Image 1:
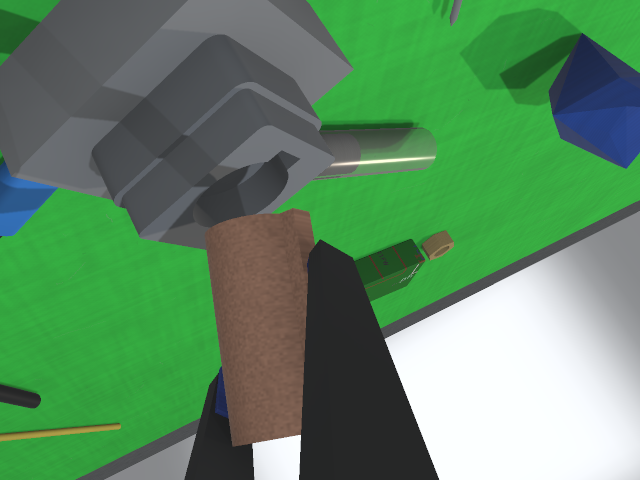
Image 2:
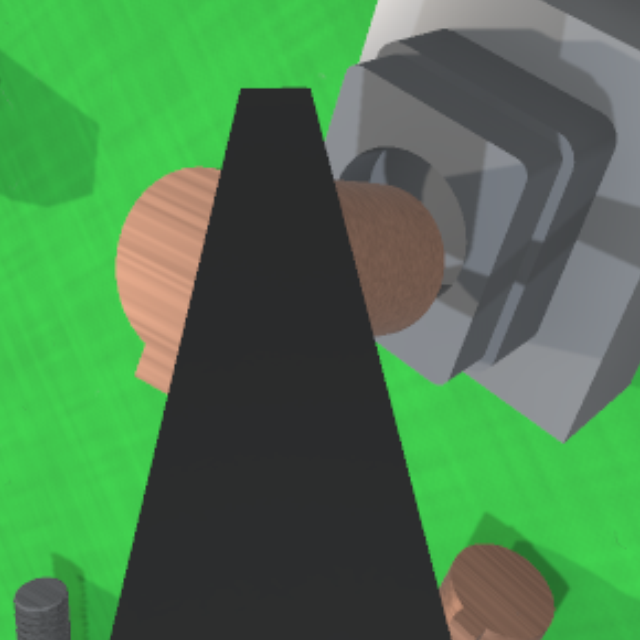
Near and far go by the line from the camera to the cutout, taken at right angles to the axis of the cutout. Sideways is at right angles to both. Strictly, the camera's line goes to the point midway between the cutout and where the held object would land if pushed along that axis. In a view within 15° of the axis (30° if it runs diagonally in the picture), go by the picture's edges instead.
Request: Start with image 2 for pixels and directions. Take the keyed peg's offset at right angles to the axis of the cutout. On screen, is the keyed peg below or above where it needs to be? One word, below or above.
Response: below

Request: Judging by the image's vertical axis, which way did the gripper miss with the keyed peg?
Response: Down

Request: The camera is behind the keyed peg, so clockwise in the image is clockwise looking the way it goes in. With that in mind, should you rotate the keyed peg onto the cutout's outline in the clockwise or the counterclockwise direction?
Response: Rotate it in the clockwise direction.

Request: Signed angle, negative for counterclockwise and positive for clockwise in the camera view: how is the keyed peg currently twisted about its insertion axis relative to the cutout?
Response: -8.9°

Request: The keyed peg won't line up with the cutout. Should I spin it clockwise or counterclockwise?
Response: Spin it 8.9° clockwise.

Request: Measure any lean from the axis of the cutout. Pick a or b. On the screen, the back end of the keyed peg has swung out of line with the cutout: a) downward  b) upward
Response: b

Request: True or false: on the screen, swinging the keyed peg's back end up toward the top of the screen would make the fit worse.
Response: True

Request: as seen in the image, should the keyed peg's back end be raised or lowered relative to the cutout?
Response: it should be lowered.

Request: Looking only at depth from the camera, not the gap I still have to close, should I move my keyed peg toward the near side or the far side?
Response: Toward the far side.

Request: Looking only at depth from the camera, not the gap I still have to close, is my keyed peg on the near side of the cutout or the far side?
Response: It's on the near side.

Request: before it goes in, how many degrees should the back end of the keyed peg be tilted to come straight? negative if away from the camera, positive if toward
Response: -17.4°
